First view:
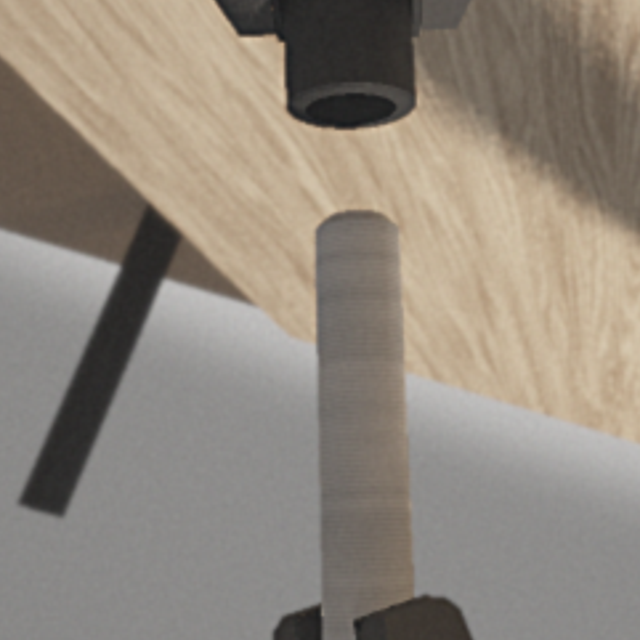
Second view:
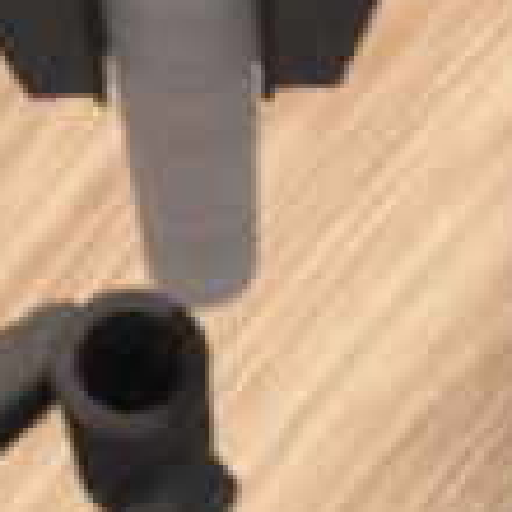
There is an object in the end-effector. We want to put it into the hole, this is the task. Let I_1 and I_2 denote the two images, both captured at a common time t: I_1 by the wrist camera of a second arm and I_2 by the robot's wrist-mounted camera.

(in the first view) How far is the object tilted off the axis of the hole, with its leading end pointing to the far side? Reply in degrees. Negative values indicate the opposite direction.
2
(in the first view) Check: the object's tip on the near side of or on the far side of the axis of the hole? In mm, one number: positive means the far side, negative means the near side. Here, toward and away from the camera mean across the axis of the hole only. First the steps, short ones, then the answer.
The first view: leading end at (356, 217), hole at (351, 109)
The second view: leading end at (202, 261), hole at (130, 360)
Let g be the gap along the axis, d the offset away from the first view's camera, and s the offset to the right in the first view
s ≈ 0.1 mm
In the first view it looks 13.4 mm out along the axis: 0.94 g + 0.34 d = 13.4
In the second view it looks 7.9 mm across the axis (right is positive): 0.86 d - 0.52 s = 7.9
Solving: g = 10.9 mm, d = 9.2 mm
=> 9.2
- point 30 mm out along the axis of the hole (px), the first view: (361, 361)
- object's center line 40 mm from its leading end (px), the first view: (366, 551)
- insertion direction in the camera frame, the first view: [-0.05, -0.97, 0.24]
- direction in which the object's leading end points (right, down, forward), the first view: [-0.04, -0.96, 0.27]
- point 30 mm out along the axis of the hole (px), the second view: (113, 241)
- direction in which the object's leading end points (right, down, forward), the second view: [-0.01, 0.24, 0.97]
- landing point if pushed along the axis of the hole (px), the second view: (203, 303)
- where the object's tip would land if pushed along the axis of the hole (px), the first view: (353, 134)
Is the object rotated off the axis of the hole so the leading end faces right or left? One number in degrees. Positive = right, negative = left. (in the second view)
1
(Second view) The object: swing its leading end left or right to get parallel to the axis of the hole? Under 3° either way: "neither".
neither
